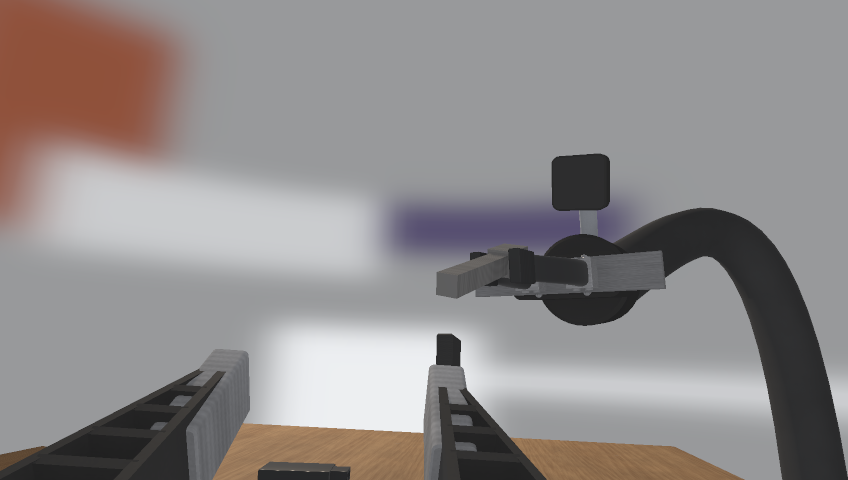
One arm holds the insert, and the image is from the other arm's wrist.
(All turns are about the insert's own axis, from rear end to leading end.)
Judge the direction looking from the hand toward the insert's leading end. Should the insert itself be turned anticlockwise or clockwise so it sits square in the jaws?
clockwise
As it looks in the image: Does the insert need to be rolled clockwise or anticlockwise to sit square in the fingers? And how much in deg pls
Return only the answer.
anticlockwise, 12°
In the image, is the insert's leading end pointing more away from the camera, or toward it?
toward
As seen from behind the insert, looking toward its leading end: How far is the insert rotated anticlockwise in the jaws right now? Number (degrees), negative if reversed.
+12
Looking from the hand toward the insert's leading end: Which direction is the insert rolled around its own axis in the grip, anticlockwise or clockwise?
anticlockwise
